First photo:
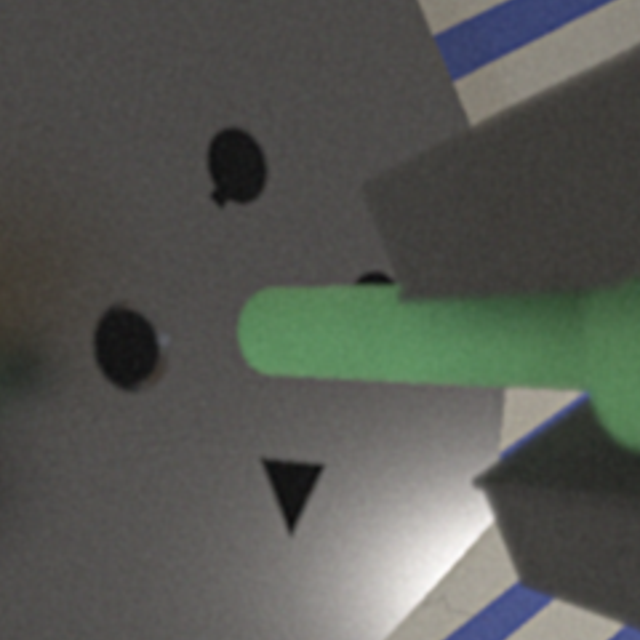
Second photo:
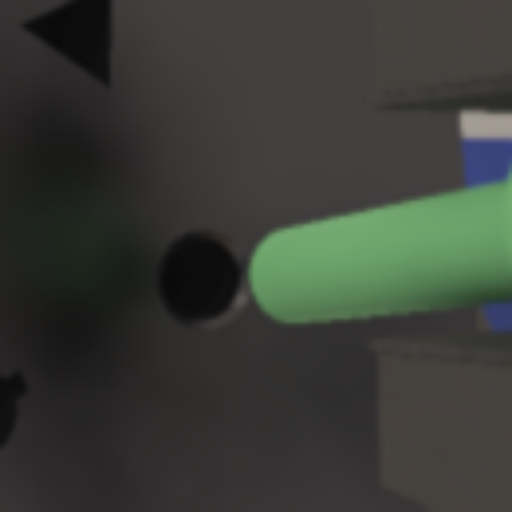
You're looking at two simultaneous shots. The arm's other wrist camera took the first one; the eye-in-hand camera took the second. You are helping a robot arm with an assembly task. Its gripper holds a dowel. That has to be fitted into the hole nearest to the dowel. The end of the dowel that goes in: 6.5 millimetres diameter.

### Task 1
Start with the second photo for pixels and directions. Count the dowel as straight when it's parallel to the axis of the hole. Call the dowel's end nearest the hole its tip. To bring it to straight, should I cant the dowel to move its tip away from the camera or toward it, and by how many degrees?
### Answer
Tip away from the camera, 3.6°

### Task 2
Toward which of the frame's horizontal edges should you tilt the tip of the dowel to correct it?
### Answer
Toward the top edge

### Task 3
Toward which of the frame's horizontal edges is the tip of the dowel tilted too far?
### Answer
Toward the bottom edge

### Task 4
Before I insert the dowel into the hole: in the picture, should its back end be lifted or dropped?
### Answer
Dropped
